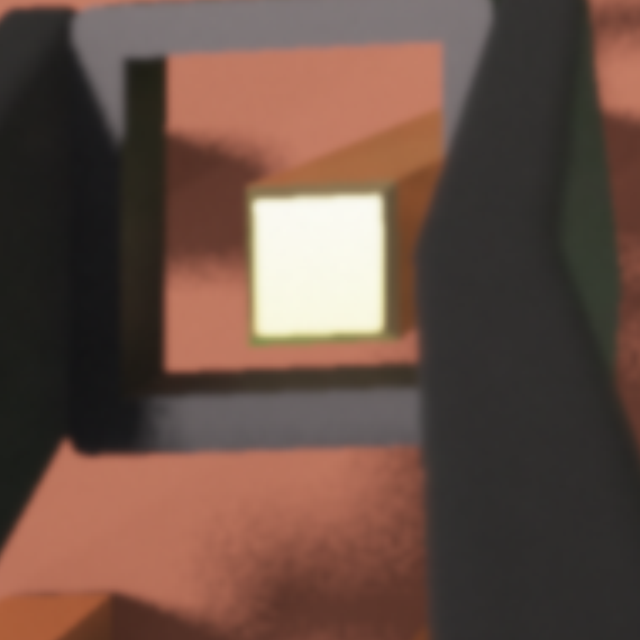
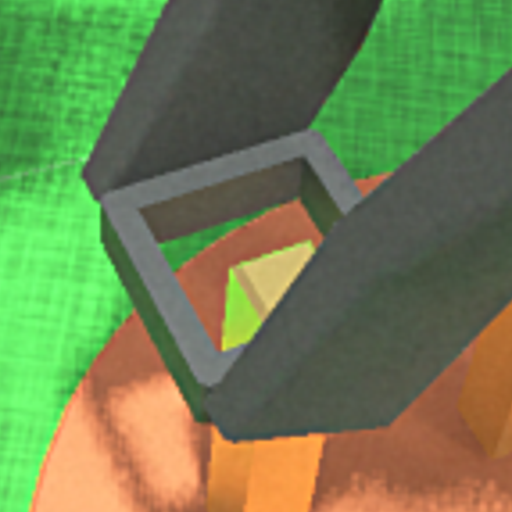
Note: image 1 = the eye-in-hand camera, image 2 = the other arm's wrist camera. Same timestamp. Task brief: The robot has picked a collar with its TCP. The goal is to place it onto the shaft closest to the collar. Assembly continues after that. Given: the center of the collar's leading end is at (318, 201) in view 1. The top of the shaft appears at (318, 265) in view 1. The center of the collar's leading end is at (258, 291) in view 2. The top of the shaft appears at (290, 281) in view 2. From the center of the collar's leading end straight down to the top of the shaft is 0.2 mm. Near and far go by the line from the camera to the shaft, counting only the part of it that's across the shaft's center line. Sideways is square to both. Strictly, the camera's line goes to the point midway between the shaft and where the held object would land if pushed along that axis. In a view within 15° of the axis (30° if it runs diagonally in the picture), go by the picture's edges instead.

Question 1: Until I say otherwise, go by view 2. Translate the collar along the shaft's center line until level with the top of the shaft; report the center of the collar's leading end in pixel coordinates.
(258, 292)
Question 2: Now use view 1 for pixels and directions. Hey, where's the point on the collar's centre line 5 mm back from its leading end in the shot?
(292, 214)
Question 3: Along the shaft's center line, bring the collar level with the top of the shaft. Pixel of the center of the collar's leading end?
(319, 201)
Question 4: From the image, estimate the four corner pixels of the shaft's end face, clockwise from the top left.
(256, 202), (379, 197), (381, 329), (257, 333)
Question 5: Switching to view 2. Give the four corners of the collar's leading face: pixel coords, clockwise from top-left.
(97, 239), (309, 170), (423, 343), (198, 430)
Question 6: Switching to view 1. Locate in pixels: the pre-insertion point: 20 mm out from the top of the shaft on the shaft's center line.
(200, 335)
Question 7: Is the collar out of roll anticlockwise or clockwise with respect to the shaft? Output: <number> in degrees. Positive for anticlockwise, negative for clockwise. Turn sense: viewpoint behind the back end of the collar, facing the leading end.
0
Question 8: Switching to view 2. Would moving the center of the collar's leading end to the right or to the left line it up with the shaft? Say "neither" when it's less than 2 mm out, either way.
Right
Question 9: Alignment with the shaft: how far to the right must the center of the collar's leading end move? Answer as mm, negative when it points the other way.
3.2
